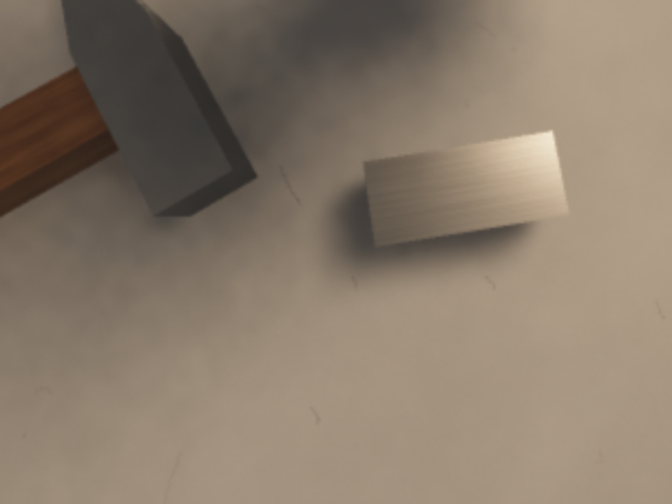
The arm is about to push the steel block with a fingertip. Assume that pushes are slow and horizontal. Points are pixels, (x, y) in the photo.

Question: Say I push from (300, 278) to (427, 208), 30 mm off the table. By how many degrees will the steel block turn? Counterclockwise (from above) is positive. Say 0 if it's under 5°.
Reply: 0
